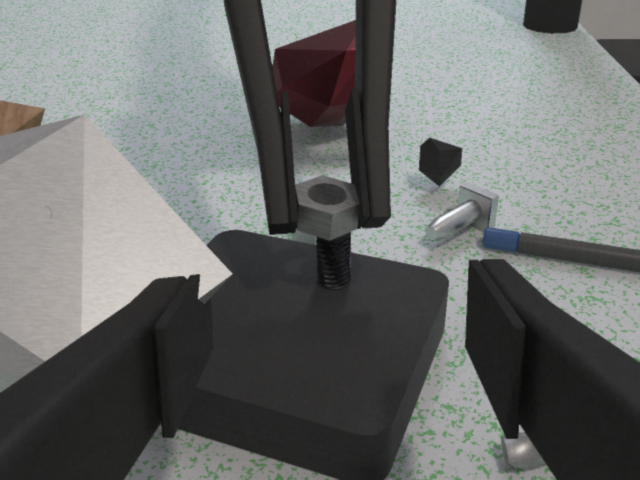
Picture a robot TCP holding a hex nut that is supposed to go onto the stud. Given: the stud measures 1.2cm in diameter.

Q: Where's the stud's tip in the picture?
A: (333, 231)

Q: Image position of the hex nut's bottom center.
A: (324, 220)

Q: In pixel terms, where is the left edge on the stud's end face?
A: (316, 231)

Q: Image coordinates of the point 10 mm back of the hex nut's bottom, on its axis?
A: (327, 194)

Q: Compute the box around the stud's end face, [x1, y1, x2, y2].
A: [316, 222, 350, 240]

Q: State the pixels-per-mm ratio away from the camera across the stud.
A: 1.6

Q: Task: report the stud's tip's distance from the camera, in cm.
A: 23.3 cm

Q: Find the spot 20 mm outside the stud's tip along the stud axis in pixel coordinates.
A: (333, 177)

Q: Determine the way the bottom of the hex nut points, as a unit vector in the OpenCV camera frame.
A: [-0.08, 0.80, 0.60]

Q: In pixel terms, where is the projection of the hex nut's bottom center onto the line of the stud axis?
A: (333, 217)

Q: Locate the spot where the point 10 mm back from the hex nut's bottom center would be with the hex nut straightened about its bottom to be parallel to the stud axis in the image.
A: (324, 193)

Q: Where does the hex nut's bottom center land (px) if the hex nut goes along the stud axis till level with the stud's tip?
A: (324, 234)

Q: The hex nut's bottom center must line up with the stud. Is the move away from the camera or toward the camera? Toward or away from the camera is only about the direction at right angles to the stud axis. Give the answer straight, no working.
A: away

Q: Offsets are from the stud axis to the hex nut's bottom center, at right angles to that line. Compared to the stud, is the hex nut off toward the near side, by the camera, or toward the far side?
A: Toward the near side, 2.0 mm.

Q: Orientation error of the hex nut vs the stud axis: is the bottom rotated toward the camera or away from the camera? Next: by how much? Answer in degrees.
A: 5° away

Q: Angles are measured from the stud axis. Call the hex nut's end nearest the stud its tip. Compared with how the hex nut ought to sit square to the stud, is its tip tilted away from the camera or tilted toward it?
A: Away from the camera

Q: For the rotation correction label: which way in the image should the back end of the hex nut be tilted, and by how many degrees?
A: Left, 5°

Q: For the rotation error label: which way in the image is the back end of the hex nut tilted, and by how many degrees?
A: Right, 5°
